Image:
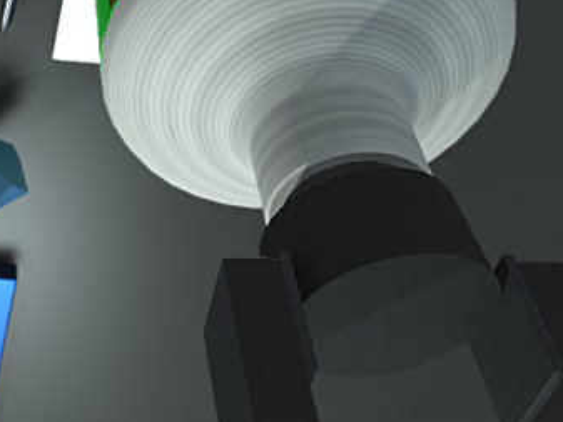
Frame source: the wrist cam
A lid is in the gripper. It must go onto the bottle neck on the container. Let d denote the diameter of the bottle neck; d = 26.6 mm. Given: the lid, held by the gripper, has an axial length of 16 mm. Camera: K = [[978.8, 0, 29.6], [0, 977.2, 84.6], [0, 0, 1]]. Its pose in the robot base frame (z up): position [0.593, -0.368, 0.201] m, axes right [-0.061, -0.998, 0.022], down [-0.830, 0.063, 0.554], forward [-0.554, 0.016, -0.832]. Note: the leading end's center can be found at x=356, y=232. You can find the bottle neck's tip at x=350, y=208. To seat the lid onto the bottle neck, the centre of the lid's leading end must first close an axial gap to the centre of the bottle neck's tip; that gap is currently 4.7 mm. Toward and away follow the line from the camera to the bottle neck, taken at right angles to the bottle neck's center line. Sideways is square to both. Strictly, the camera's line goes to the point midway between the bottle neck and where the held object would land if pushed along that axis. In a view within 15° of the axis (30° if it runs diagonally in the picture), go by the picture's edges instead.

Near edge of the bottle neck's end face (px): x=333, y=157
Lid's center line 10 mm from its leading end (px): x=378, y=285
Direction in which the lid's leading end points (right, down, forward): [-0.08, -0.67, 0.73]
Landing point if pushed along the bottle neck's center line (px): x=348, y=209
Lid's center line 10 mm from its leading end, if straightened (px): x=373, y=285
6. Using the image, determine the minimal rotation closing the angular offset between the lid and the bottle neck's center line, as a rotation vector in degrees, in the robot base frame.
[-4, 1, -1]
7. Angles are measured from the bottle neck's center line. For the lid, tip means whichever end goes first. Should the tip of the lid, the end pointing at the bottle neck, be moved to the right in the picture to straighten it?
Yes
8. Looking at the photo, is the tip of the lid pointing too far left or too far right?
It's pointing too far left.
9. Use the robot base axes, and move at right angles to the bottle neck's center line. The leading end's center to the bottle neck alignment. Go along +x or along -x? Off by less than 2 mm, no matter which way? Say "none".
none
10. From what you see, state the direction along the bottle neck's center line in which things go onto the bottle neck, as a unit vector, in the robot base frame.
[0.14, -0.03, -0.99]
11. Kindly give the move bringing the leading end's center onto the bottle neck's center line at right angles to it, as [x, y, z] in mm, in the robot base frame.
[0.2, -0.3, 0.0]
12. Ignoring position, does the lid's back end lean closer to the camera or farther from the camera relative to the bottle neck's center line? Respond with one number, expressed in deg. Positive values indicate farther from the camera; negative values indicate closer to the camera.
+3
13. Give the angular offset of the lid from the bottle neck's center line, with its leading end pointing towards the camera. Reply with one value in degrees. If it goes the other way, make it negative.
+3
